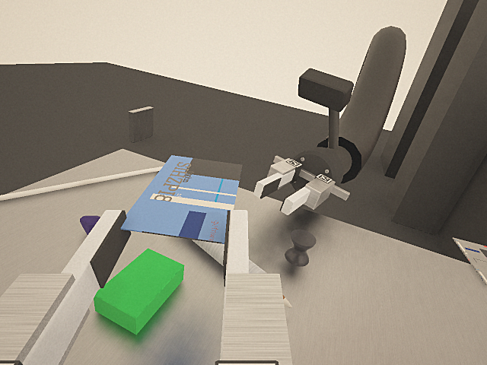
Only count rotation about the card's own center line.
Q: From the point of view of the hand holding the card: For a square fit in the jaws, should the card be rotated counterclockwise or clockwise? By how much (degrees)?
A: Counterclockwise, 6 deg
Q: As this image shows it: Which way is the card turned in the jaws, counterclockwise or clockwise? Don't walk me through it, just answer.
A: Clockwise
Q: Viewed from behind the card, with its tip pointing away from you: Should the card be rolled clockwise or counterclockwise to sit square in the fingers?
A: Counterclockwise
